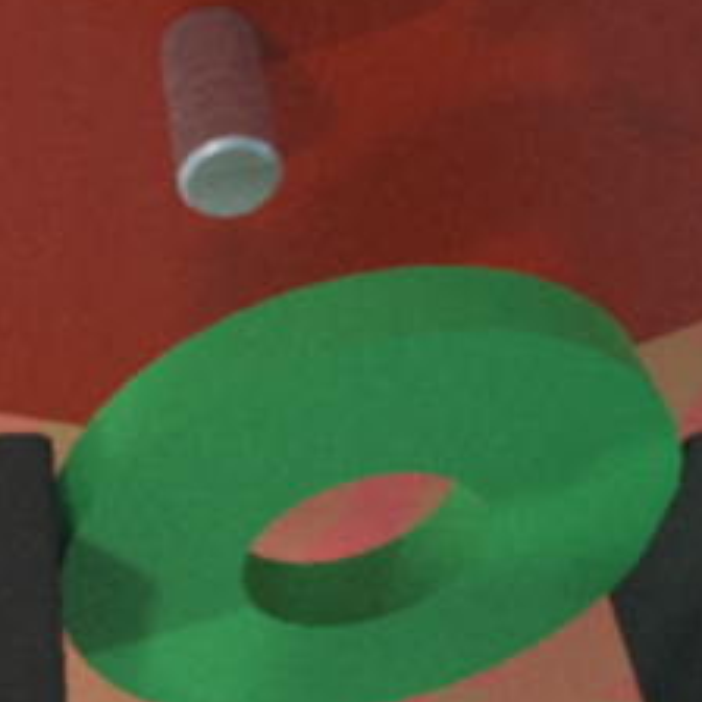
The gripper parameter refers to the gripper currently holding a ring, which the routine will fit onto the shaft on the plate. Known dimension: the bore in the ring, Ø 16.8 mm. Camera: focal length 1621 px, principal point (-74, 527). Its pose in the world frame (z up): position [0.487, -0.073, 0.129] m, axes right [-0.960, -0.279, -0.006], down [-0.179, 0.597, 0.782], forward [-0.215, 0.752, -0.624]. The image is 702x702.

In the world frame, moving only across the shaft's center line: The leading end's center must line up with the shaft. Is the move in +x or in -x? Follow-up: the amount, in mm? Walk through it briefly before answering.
Move right ≈ -3.7 mm, along [-0.84, -0.55, 0.00]
Move away from the camera ≈ -6.3 mm, along [-0.55, 0.84, 0.00]
x: -3.7 × -0.84 + -6.3 × -0.55 = 6.6 mm
So: +x, 6.6 mm
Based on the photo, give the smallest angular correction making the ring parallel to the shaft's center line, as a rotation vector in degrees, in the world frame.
[-2, 7, 0]
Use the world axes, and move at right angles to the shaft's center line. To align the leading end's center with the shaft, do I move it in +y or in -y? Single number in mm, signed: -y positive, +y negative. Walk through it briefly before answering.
Move right ≈ -3.7 mm, along [-0.84, -0.55, 0.00]
Move away from the camera ≈ -6.3 mm, along [-0.55, 0.84, 0.00]
y: -3.7 × -0.55 + -6.3 × 0.84 = -3.3 mm
So: 3.3
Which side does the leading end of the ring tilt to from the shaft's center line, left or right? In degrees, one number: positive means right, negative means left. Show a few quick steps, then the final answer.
Leading end at (340, 488)
10 mm back along its center line: (381, 603)
If it were straight, that would be at (363, 604)
The difference has a component of 17.8 px right
At about 15.58 px/mm, that's 17.8 / 15.58 = 1.1 mm
Its rear end leans asin(1.1 / 10) = 6° that way, so its leading end points left
So: -6
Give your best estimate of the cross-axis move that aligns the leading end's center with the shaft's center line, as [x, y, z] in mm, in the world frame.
[6.6, -3.2, 0.0]
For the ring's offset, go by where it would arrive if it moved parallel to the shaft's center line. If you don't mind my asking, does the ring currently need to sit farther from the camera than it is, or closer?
closer
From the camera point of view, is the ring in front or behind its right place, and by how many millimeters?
Behind, 6.3 mm
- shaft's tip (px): (230, 182)
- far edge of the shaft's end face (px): (237, 214)
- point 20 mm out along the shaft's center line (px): (262, 366)
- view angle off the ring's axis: 54°
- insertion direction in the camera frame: [0.01, -0.78, 0.62]
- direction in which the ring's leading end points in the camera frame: [-0.11, -0.78, 0.62]
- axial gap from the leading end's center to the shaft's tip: 27.1 mm
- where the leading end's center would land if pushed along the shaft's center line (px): (289, 230)
